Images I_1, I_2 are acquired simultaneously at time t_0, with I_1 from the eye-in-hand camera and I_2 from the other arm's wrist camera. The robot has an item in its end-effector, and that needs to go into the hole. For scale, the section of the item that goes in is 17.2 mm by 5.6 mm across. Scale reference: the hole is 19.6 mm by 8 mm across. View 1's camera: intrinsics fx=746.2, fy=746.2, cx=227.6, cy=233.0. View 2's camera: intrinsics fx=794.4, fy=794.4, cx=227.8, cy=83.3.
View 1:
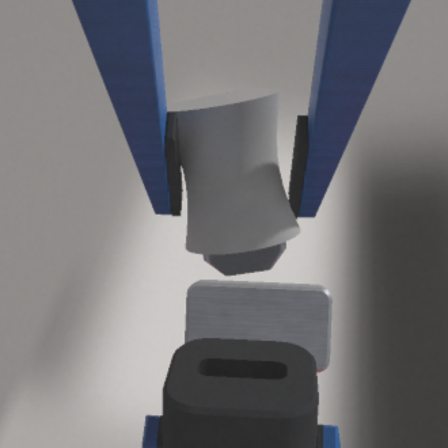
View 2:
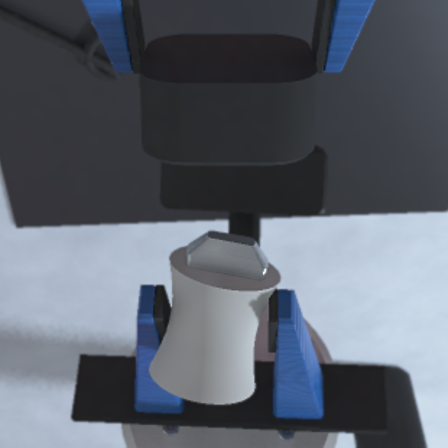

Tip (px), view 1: [248, 270]
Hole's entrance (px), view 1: [242, 368]
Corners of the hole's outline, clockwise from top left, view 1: [199, 357], [287, 362], [287, 380], [195, 375]
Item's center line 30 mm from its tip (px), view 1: [224, 128]
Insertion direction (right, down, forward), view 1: [-0.02, 0.95, 0.32]
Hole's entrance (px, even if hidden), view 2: [228, 135]
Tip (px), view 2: [231, 237]
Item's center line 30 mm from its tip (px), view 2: [206, 355]
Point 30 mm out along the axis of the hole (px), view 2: [228, 267]
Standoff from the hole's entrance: 23 mm
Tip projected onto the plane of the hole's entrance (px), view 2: [231, 133]
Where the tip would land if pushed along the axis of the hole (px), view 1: [245, 370]
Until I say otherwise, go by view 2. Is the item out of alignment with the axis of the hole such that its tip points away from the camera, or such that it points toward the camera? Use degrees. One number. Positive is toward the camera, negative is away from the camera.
0.5
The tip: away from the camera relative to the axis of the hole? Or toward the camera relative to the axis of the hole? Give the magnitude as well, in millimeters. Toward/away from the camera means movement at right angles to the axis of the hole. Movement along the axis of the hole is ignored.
Away, 1 mm
